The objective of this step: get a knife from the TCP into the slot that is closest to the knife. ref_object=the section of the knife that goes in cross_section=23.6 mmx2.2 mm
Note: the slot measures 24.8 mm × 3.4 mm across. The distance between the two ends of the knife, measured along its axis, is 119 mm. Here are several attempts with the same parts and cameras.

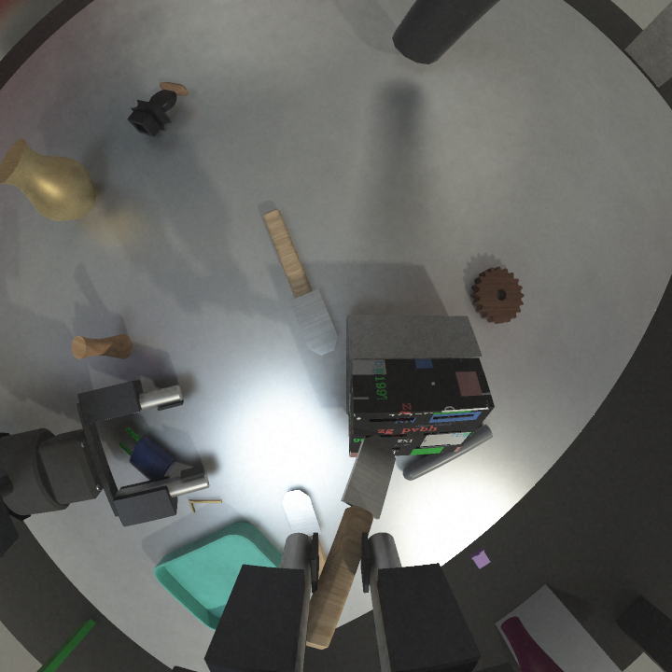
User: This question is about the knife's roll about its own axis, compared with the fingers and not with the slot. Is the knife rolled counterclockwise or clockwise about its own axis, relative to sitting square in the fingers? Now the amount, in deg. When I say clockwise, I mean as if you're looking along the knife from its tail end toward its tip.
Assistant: clockwise, 33°
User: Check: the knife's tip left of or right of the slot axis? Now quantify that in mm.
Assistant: left, 2.3 mm
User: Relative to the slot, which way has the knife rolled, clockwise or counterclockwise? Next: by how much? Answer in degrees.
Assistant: clockwise, 31°
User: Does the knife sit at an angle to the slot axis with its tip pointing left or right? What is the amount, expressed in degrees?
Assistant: right, 17°
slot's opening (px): [386, 436]
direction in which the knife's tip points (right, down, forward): [0.32, -0.58, 0.75]

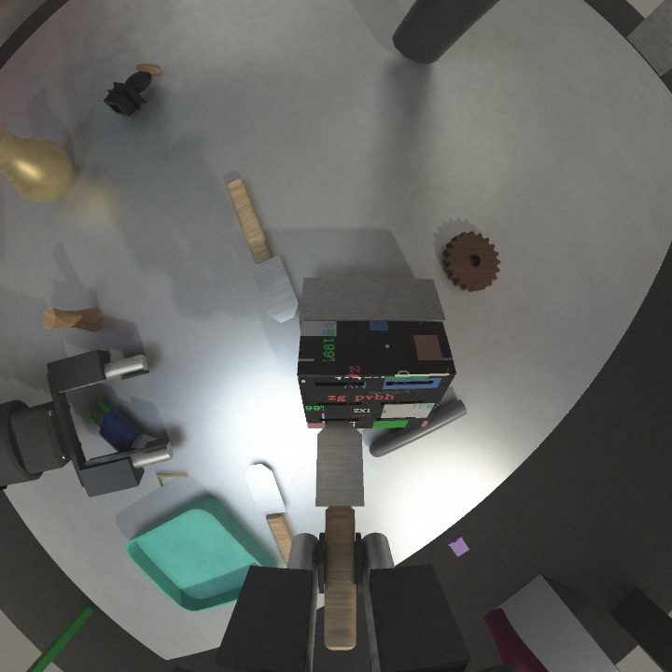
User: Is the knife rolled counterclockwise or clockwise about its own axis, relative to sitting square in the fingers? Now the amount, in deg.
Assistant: 0°
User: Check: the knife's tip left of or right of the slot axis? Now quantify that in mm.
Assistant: 0.0 mm
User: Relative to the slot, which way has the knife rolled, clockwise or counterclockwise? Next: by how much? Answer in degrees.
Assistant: 0°
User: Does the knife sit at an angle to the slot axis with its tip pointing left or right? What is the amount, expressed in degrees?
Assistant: 0°
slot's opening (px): [339, 403]
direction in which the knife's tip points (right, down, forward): [0.00, -0.78, 0.63]

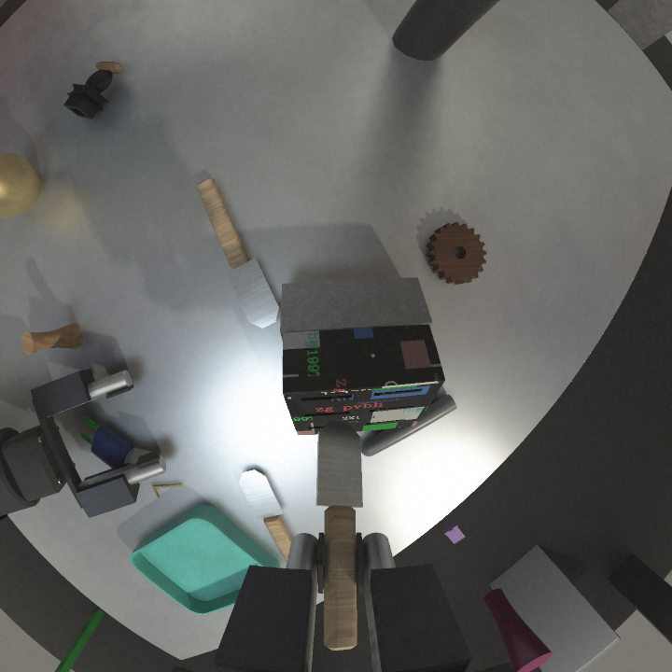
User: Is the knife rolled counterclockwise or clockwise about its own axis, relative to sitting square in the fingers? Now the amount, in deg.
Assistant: clockwise, 20°
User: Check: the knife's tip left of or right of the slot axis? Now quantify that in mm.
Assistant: right, 6.2 mm
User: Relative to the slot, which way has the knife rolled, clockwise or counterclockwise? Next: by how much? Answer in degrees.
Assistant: clockwise, 20°
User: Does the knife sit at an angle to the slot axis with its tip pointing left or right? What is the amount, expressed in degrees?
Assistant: right, 4°
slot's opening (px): [327, 414]
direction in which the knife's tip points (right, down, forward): [0.00, -0.78, 0.63]
